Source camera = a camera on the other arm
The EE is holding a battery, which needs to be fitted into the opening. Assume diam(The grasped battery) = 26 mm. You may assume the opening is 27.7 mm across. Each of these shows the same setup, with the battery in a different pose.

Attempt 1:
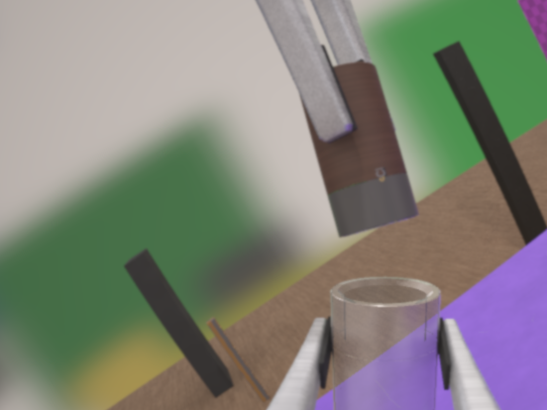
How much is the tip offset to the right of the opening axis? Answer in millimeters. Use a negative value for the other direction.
-2.1

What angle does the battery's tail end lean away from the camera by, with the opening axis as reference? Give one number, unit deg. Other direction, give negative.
9

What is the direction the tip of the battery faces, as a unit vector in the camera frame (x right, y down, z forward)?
[0.27, 0.96, 0.04]

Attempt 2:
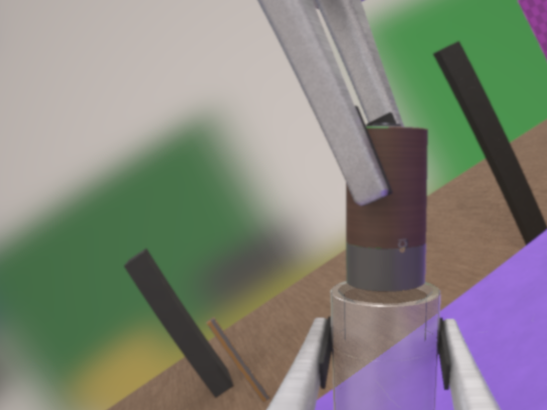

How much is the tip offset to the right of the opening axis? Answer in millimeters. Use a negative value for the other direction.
0.0

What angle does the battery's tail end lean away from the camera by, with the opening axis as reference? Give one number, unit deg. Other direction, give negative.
0

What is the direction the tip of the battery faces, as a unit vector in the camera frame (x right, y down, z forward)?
[-0.01, 0.98, 0.19]

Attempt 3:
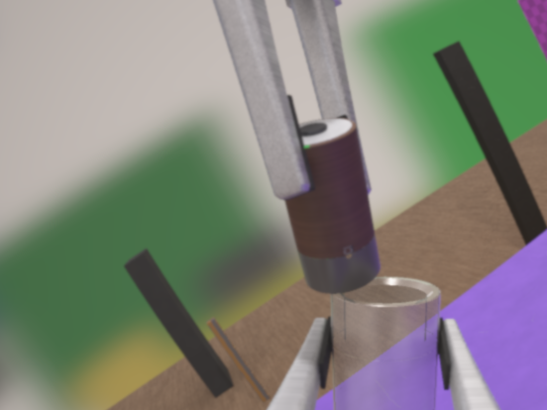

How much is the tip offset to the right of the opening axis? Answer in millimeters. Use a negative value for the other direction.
-14.3

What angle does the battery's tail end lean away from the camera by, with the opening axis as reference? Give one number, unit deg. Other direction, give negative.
-20

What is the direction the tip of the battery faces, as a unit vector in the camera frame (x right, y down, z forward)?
[0.14, 0.85, 0.51]

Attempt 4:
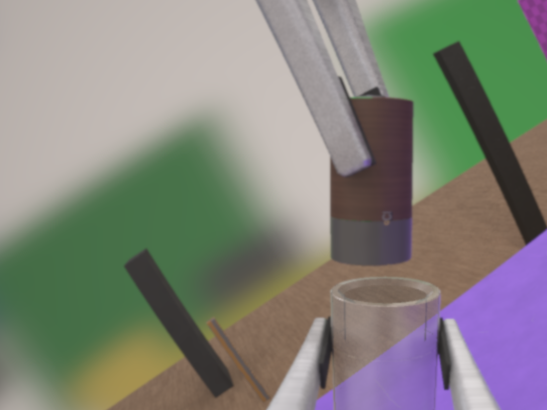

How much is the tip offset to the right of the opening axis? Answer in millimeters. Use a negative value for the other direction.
-4.8

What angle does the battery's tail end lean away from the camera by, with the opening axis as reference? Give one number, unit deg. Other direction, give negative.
0

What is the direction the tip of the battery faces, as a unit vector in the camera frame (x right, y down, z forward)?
[-0.01, 0.98, 0.19]

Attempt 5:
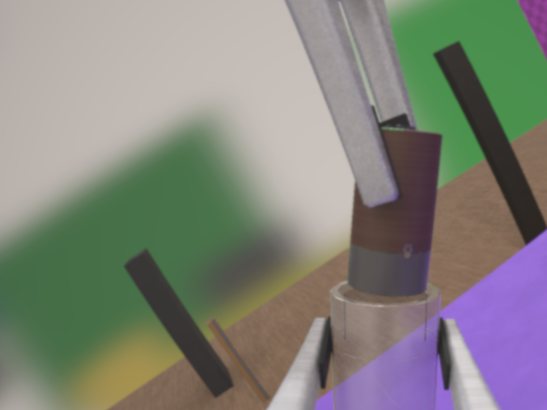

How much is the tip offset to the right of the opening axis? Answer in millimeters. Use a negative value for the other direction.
0.4

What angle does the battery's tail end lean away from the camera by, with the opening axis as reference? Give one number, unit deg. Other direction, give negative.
-1

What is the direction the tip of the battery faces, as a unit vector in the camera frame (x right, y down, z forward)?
[-0.09, 0.97, 0.21]

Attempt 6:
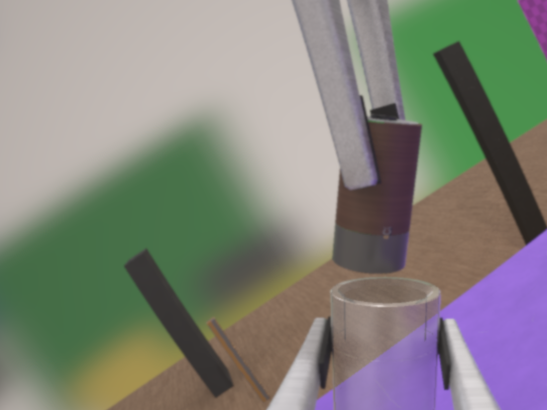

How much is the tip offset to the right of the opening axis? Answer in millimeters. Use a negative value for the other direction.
-5.8

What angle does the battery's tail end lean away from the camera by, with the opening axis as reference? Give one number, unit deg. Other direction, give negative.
-7

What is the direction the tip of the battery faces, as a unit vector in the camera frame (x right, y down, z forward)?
[-0.11, 0.95, 0.30]

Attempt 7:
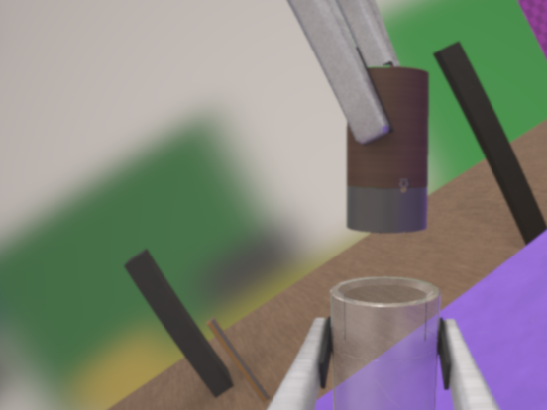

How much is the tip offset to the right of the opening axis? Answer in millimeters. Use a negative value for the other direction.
0.2

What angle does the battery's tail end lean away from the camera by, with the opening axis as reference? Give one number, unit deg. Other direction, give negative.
0

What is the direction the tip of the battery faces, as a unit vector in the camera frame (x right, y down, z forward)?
[-0.01, 0.98, 0.19]

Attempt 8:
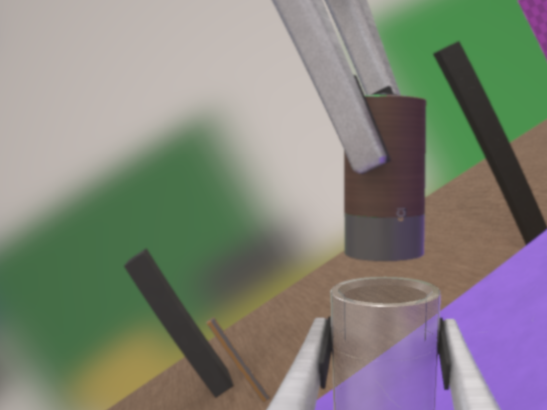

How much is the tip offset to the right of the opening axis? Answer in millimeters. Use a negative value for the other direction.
-0.6

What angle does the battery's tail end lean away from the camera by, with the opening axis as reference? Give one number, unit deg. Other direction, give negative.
0

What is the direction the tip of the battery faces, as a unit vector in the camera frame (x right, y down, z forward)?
[-0.01, 0.98, 0.19]
